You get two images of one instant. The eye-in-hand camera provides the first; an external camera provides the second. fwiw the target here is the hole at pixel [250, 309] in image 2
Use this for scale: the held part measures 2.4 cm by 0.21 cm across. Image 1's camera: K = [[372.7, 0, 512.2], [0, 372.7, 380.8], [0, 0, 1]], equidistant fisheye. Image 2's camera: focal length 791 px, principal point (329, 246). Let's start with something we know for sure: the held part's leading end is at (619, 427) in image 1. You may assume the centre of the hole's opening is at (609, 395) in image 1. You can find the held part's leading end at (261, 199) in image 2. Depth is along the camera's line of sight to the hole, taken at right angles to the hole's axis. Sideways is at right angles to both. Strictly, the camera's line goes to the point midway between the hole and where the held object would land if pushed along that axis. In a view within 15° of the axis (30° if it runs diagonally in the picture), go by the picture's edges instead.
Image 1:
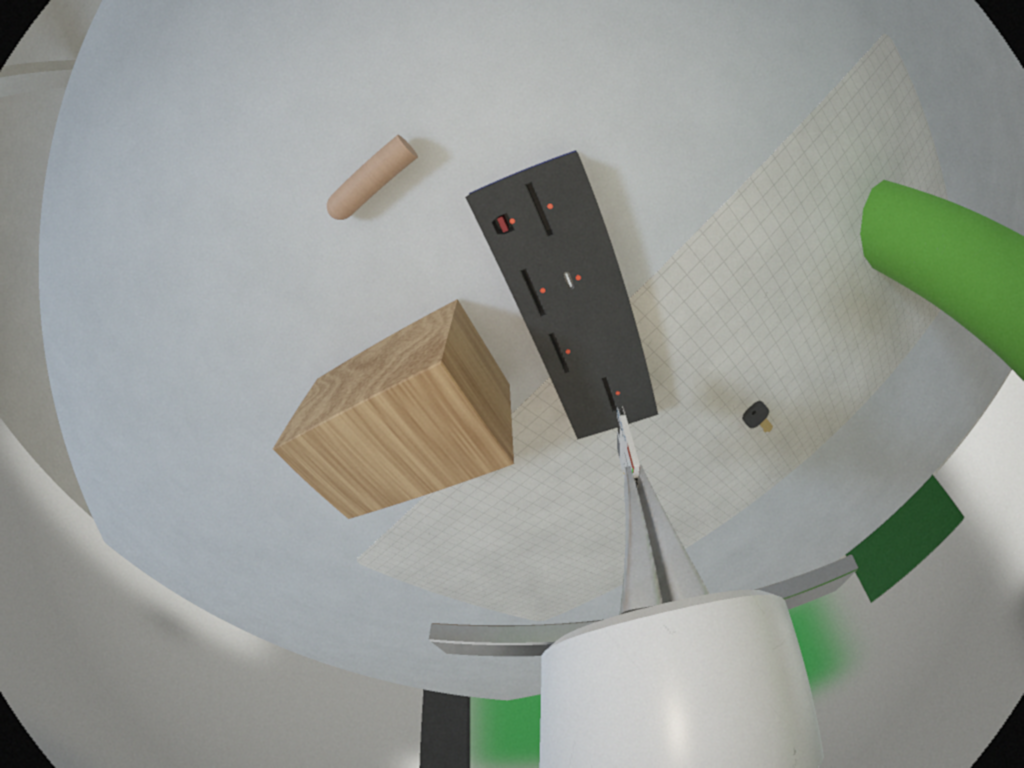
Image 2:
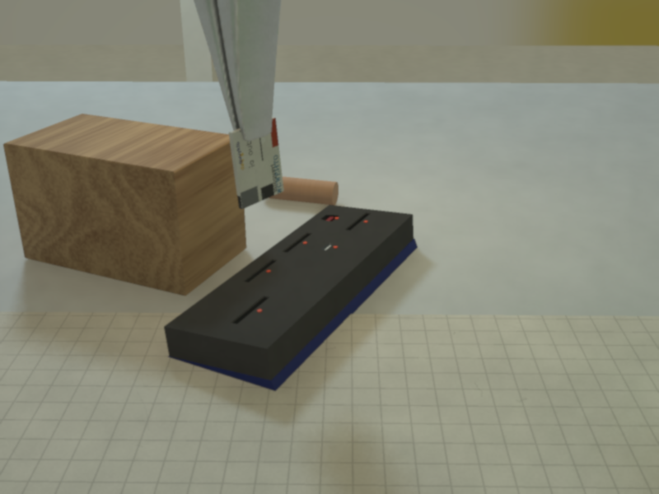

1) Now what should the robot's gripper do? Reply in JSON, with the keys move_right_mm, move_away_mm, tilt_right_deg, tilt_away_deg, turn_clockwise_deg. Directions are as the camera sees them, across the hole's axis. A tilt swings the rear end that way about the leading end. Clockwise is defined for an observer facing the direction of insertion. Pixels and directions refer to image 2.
{"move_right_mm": -10.3, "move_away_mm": -12.9, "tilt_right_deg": 0, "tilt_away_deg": 1, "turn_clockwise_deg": -14}
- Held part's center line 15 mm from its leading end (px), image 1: (626, 453)
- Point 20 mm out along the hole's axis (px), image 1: (616, 419)
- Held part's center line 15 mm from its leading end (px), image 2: (257, 165)
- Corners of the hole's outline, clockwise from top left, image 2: (231, 322), (263, 296), (268, 297), (236, 323)
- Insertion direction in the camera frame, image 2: [0.08, 0.91, 0.40]
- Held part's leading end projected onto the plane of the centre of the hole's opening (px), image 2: (272, 293)
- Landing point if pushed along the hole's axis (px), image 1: (603, 371)
